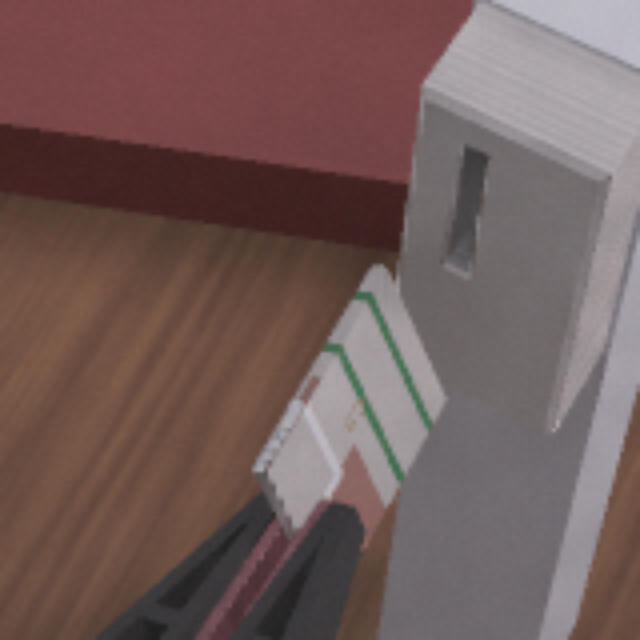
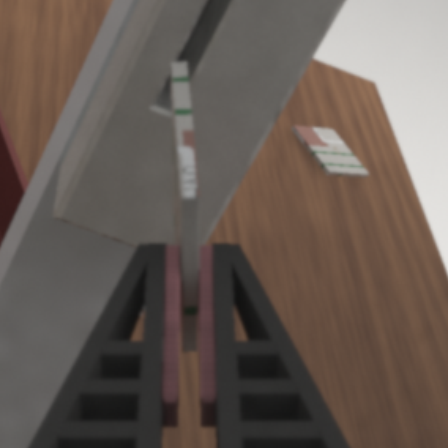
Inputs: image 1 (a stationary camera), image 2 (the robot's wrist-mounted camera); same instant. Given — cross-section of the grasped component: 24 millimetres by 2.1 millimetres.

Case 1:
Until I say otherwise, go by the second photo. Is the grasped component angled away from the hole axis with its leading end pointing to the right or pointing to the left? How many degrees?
left, 3°
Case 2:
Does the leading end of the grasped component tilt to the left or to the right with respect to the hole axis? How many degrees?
left, 3°
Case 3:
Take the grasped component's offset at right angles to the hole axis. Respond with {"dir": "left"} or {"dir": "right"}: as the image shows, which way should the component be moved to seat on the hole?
{"dir": "right"}
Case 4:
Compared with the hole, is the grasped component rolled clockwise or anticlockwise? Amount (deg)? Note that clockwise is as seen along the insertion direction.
anticlockwise, 25°
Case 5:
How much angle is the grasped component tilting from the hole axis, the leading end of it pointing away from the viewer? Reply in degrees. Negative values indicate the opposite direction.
-1
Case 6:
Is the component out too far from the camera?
Yes
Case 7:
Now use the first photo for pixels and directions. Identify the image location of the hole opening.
(464, 213)
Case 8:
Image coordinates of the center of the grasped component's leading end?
(410, 332)
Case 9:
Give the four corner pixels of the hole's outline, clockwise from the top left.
(462, 146), (486, 157), (466, 276), (444, 265)
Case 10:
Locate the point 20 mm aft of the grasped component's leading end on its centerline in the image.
(339, 458)
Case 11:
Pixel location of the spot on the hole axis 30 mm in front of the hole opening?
(346, 391)
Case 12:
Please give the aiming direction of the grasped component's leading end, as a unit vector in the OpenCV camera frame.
[0.46, -0.65, 0.60]
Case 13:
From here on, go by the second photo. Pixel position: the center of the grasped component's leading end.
(179, 136)
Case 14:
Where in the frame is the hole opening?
(198, 43)
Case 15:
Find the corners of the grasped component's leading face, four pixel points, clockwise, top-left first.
(171, 61), (186, 61), (186, 205), (172, 205)
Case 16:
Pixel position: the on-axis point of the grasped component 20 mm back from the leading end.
(185, 219)
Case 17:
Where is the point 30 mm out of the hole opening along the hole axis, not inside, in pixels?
(199, 150)
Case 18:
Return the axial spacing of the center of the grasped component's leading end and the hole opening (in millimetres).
14 mm
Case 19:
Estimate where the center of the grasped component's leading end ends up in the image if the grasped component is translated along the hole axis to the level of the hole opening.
(179, 88)
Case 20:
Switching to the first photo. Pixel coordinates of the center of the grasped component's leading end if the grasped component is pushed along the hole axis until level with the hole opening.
(463, 252)
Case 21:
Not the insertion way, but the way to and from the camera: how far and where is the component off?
8 mm too far from the camera
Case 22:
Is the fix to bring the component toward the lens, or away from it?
Toward the lens, 8 mm.
